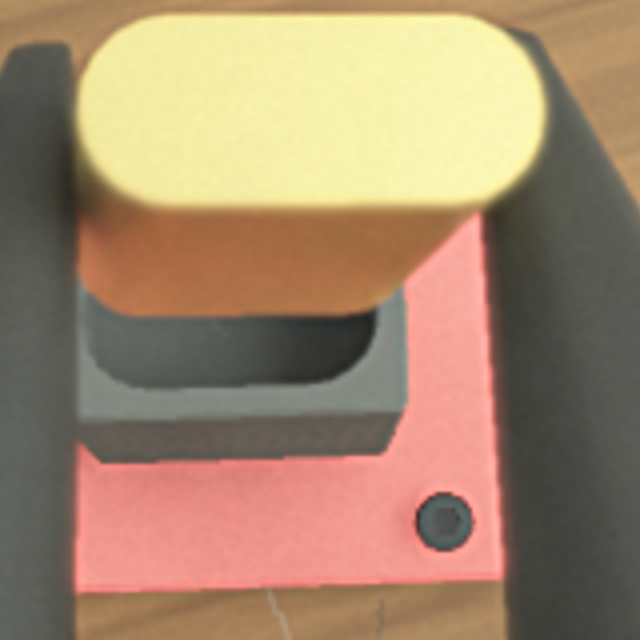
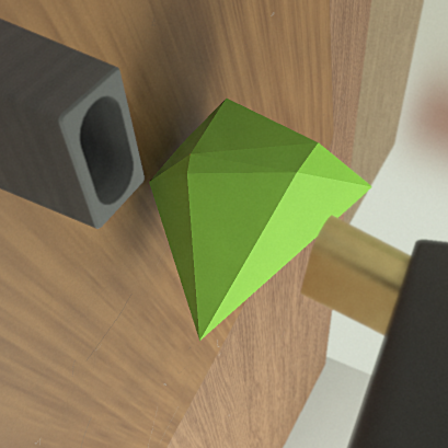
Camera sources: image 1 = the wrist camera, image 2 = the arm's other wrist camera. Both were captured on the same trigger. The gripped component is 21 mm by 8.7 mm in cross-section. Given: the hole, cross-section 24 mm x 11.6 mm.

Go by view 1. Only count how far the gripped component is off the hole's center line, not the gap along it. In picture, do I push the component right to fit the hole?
No
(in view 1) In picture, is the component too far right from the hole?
Yes
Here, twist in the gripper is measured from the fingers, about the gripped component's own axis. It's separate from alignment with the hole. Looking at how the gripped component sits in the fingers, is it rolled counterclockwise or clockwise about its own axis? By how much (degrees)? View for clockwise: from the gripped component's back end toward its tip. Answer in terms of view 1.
0°
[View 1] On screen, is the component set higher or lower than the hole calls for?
lower
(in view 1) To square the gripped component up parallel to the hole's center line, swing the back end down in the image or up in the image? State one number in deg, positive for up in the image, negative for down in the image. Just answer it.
1
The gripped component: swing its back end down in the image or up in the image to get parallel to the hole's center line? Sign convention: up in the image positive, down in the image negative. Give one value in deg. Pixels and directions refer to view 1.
1
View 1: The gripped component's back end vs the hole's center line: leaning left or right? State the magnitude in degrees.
Right, 6°
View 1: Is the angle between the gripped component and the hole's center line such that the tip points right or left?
Left
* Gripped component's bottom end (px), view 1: (244, 245)
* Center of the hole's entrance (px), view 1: (229, 315)
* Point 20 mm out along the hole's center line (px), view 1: (222, 274)
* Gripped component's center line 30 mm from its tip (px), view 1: (292, 149)
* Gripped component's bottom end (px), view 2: (315, 256)
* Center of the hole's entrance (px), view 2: (108, 153)
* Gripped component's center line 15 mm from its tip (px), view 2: (387, 292)
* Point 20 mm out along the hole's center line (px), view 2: (207, 194)
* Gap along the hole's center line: 0.043 m
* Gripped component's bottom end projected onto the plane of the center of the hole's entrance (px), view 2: (104, 168)
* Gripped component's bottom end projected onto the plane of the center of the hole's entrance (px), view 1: (255, 340)
